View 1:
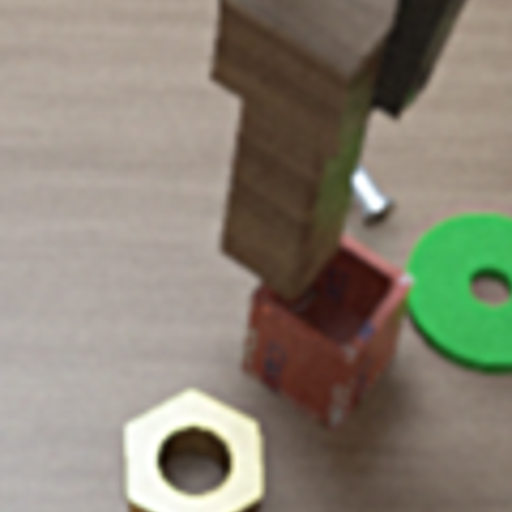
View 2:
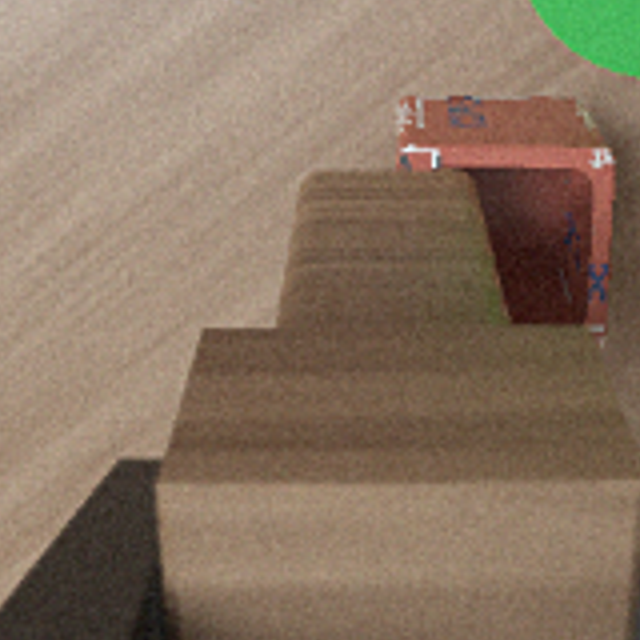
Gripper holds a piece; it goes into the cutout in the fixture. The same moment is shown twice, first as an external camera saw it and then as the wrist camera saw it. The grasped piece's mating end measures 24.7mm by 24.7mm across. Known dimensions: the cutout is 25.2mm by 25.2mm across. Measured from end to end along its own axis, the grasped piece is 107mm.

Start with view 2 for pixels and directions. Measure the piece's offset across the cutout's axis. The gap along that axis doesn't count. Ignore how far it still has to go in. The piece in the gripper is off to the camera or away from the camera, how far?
To the camera, 3 mm.
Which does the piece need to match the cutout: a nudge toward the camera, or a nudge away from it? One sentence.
It needs a nudge away from the camera.
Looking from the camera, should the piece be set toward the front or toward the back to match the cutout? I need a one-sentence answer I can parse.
It should be set toward the back.
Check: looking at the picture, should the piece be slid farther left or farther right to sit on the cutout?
Farther right
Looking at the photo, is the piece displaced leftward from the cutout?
Yes
